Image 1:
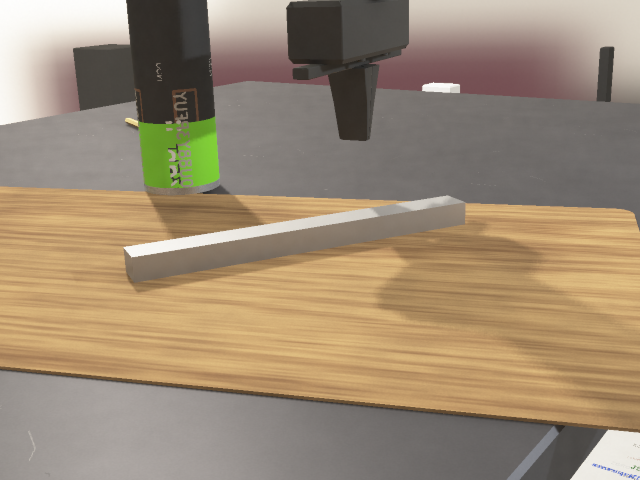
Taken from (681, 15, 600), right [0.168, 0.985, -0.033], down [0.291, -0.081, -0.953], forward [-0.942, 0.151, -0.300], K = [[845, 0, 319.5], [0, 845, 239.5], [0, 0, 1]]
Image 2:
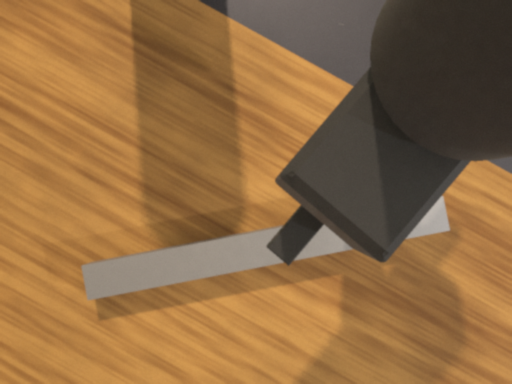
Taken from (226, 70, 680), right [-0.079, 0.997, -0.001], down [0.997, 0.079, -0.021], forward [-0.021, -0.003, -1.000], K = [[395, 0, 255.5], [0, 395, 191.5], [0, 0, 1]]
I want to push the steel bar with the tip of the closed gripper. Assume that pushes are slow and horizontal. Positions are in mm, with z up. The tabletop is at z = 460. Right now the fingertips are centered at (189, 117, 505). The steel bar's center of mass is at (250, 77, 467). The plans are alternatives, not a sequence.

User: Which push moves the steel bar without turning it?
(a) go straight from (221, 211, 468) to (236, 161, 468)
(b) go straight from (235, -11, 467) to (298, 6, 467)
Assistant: (a)

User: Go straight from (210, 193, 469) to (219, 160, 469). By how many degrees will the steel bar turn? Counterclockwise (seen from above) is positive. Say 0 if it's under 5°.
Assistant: 0
